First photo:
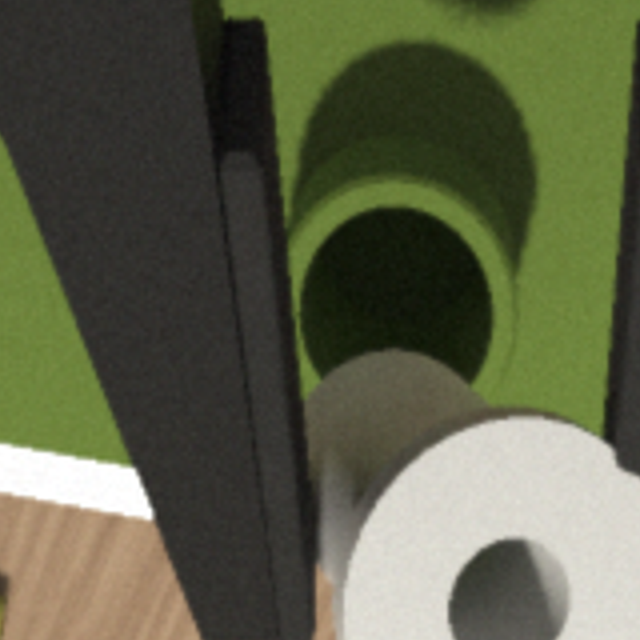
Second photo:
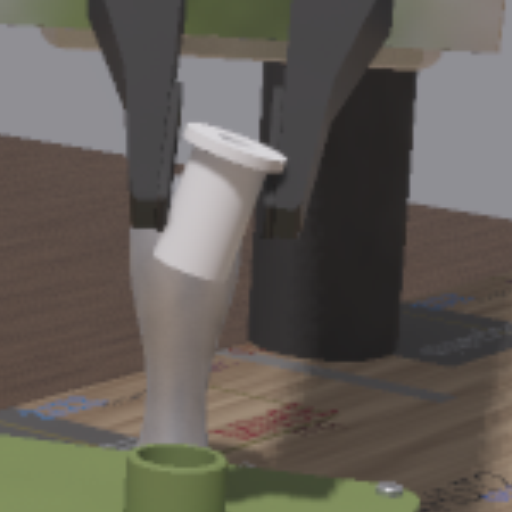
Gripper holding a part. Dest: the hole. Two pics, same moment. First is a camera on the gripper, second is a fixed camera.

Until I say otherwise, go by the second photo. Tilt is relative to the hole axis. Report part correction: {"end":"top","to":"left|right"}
{"end":"top","to":"left"}
